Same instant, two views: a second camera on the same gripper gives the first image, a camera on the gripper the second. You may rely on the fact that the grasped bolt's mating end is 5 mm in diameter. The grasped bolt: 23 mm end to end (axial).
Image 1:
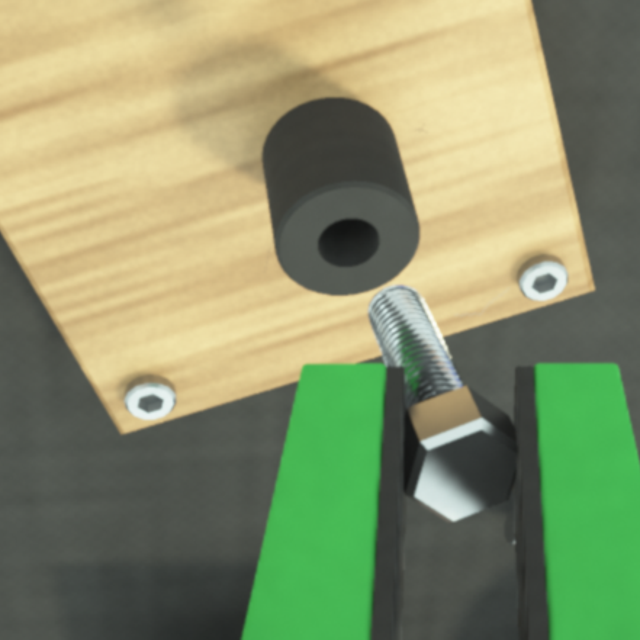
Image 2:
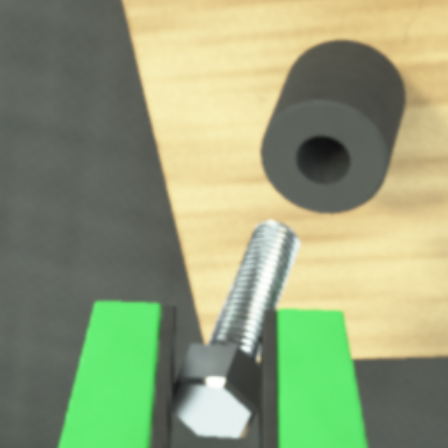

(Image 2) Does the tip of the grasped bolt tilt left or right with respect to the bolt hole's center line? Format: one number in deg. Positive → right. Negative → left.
1
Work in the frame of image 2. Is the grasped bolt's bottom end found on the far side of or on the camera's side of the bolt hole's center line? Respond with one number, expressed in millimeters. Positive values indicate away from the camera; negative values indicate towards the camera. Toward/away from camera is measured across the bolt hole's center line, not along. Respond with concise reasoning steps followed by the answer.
Image 2: tip at (276, 238), bolt hole at (323, 160)
Image 1: tip at (395, 308), bolt hole at (348, 243)
Let g be the gap along the axis, d the offset away from image 2's camera, and s the offset to the right in image 2
s ≈ -1.9 mm
In image 2 it looks 8.6 mm out along the axis: 0.52 g + 0.86 d + 0.01 s = 8.6
In image 1 it looks 6.2 mm out along the axis: 0.63 g - 0.73 d - 0.25 s = 6.2
Solving: g = 12.2 mm, d = 2.7 mm
So: 2.7
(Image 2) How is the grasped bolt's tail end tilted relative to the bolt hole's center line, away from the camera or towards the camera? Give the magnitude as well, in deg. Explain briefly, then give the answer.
Tip at (276, 238)
20 mm back along its center line: (220, 384)
If it were straight, that would be at (234, 356)
The difference has a component of 33.5 px away from the camera
At about 8.55 px/mm, that's 33.5 / 8.55 = 3.9 mm
Its tail end leans asin(3.9 / 20) = 11° that way, so its tip points towards the camera
So: 11 degrees away
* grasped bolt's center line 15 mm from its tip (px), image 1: (438, 408)
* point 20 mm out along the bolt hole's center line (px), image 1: (381, 397)
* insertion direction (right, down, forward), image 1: [-0.19, -0.62, 0.76]
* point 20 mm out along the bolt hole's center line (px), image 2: (287, 265)
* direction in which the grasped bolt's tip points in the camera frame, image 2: [0.29, -0.74, 0.60]
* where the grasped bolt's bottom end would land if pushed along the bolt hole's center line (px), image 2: (298, 175)
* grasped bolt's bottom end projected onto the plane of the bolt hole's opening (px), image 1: (374, 220)
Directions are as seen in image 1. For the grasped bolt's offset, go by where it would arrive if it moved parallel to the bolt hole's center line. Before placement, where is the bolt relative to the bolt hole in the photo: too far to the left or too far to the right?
It's too far to the right.
